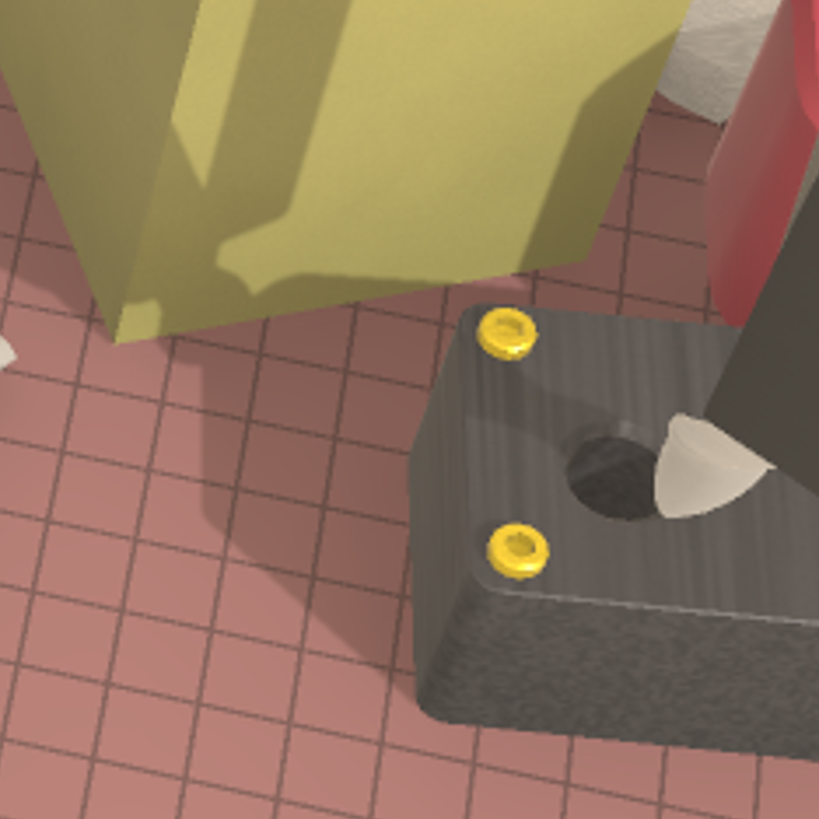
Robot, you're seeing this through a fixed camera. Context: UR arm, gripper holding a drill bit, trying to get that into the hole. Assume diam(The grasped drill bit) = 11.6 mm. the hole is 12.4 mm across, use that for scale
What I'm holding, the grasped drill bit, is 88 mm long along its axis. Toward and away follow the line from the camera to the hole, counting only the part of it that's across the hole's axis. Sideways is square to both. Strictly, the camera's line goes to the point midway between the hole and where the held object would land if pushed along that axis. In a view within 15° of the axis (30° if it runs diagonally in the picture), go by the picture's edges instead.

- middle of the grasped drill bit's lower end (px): [678, 471]
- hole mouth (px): [621, 471]
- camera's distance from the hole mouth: 46.6 cm
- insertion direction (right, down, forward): [-0.01, 0.56, 0.83]
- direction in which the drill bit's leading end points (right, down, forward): [-0.04, 0.15, 0.99]
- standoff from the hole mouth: 6 mm
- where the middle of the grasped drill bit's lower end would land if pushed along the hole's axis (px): [664, 499]
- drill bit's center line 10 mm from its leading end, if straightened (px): [702, 419]
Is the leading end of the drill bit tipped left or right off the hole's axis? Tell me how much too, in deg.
left, 13°
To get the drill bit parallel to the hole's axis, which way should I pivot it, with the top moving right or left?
left
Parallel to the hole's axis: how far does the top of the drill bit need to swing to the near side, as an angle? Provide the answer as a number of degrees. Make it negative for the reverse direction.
-21
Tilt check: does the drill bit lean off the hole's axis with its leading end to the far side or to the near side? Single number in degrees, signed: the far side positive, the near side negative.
21
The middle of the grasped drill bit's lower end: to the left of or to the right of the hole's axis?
right
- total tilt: 25°
